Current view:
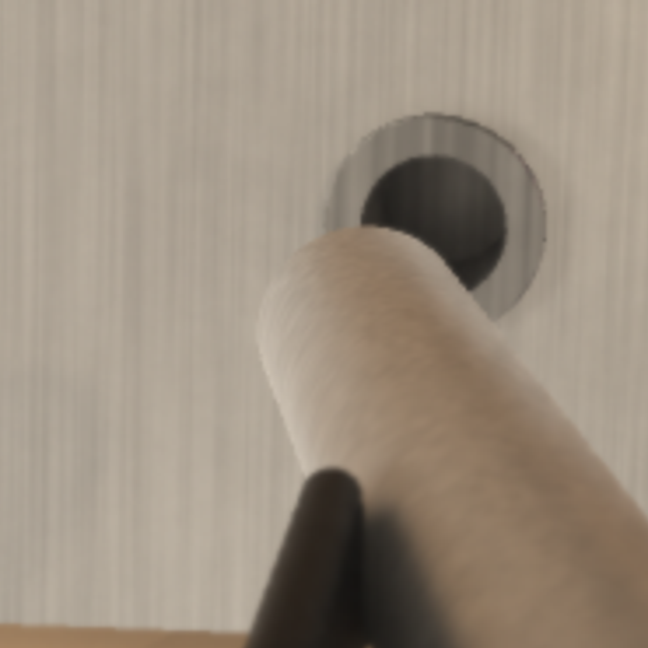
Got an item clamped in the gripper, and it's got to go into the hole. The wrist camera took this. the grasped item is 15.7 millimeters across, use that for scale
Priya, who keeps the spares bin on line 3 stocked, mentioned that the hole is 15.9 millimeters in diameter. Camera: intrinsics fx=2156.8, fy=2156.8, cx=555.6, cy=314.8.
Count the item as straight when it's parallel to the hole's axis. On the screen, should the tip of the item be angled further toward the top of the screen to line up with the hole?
No
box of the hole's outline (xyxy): [360, 155, 506, 300]
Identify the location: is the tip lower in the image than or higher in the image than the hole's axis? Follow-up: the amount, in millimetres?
0 mm
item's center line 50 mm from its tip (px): (501, 572)
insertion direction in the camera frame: [0.00, -0.14, 0.99]
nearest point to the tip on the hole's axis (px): (380, 326)
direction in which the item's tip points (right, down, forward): [-0.23, -0.25, 0.94]
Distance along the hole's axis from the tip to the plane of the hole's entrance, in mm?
Hard to tell when looking along the axis: about 68 to 93 mm. A look from the side would help.
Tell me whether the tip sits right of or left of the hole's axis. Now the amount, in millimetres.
left, 1 mm
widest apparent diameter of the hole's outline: 147 px
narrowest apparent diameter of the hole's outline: 144 px
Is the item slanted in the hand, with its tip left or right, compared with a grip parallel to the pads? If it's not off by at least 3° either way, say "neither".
left
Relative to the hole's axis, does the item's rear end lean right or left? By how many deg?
right, 13°
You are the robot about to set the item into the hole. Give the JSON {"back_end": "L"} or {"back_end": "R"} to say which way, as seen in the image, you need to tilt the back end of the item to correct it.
{"back_end": "L"}
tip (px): (363, 328)
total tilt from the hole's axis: 15°
